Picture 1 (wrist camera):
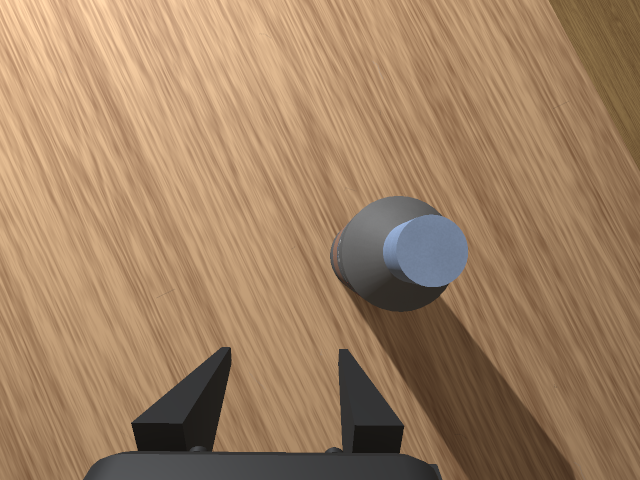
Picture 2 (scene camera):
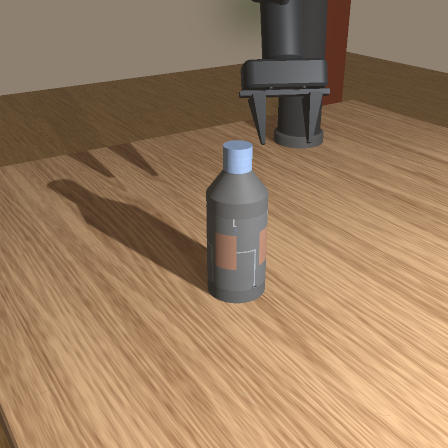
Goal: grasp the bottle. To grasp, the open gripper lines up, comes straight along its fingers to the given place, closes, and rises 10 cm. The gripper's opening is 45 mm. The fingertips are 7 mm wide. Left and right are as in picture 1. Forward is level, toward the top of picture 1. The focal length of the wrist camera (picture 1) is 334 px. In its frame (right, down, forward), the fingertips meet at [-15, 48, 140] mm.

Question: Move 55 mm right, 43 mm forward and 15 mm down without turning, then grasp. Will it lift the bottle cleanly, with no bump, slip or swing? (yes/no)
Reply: yes

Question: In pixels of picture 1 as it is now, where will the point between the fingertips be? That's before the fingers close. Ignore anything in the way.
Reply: [404, 254]

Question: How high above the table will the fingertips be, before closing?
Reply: 128 mm
